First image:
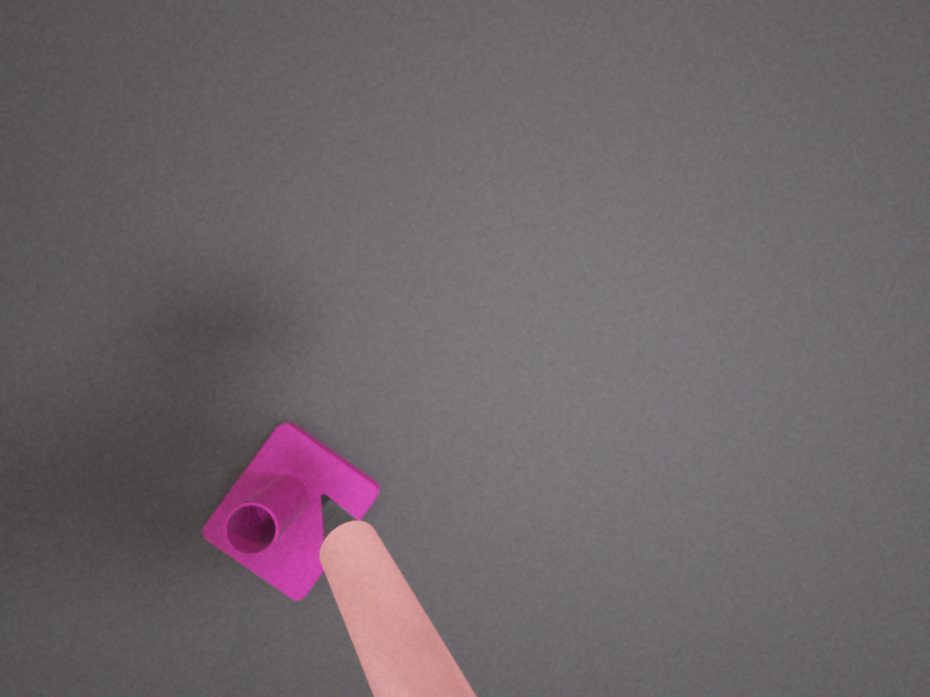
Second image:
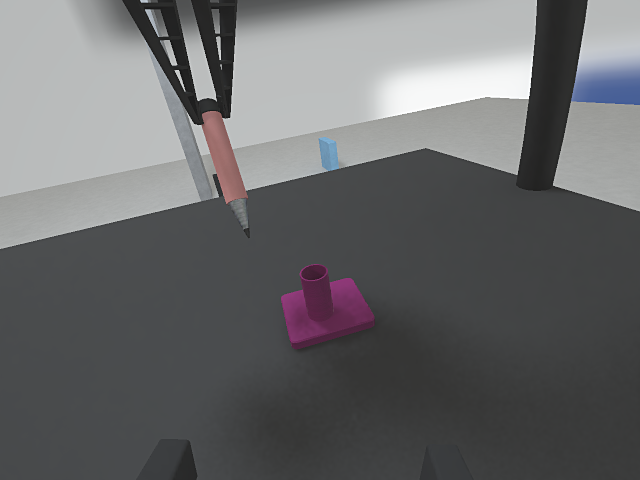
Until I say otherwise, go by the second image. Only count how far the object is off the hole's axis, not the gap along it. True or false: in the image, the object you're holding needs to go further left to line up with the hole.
False
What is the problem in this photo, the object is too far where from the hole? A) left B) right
A
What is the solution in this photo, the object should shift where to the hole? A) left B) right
B
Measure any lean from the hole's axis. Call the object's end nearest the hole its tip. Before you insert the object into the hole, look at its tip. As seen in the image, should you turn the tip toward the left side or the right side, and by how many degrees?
The left side, 5 degrees
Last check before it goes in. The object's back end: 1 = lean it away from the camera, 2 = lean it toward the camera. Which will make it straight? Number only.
2
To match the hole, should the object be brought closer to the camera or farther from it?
Closer
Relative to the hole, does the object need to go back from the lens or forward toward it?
Forward toward the lens, 16.0 mm.
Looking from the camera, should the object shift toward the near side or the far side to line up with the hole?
Near side
